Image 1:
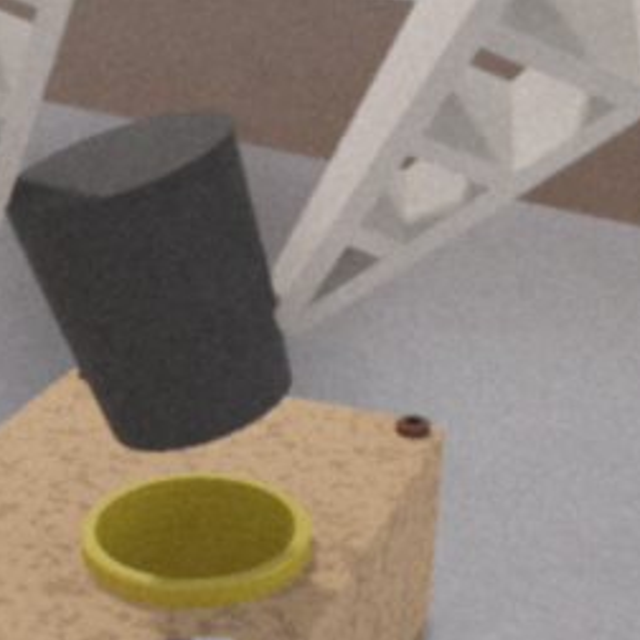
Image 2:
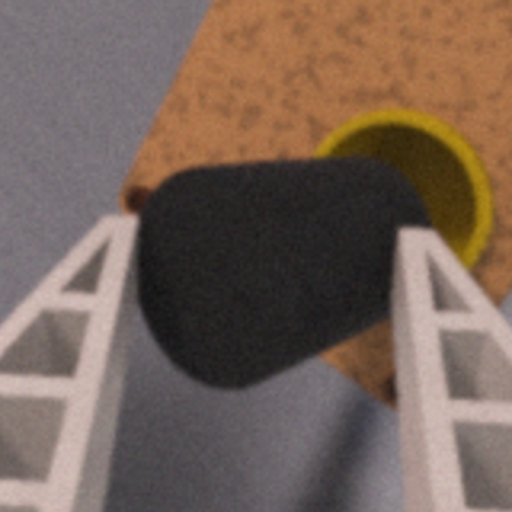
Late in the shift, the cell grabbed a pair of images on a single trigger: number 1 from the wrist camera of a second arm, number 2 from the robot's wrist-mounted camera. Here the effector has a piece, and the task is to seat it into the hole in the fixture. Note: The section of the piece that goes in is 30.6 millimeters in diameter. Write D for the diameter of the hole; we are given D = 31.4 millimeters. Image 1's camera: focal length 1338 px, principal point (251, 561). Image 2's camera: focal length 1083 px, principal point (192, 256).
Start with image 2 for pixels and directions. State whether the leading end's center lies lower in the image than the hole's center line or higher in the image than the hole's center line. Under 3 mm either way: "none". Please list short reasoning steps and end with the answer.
Leading end at (360, 239), hole at (391, 207)
Gap along the axis ≈ 21.7 mm
Pushed straight in, it lands at (397, 215)
Its miss has a component of 6.9 px toward the bottom of the picture
Scale that way ≈ 5.35 px/mm
Offset = 6.9 / 5.35 = 1.3 mm
=> none

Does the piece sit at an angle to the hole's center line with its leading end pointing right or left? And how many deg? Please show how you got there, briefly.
Leading end at (360, 239)
30 mm back along its center line: (243, 270)
If it were straight, that would be at (294, 281)
The difference has a component of 55.0 px left
At about 6.46 px/mm, that's 55.0 / 6.46 = 8.5 mm
Its rear end leans asin(8.5 / 30) = 16° that way, so its leading end points right
=> 16° right

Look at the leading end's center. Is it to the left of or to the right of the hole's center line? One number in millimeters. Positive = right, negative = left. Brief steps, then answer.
Leading end at (360, 239), hole at (391, 207)
Gap along the axis ≈ 21.7 mm
Pushed straight in, it lands at (397, 215)
Its miss has a component of 7.1 px right
Scale that way ≈ 5.34 px/mm
Offset = 7.1 / 5.34 = 1.3 mm
=> 1.3

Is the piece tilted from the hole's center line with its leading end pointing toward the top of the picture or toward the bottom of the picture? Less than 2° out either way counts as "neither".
neither
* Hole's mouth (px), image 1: (195, 525)
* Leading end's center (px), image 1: (201, 401)
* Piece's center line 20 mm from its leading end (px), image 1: (157, 276)
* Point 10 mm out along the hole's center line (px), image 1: (193, 468)
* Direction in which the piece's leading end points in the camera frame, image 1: [0.29, 0.80, 0.53]
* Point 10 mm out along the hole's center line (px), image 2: (374, 217)
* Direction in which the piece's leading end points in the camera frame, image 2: [0.68, -0.17, 0.71]
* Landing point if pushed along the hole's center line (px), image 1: (204, 528)
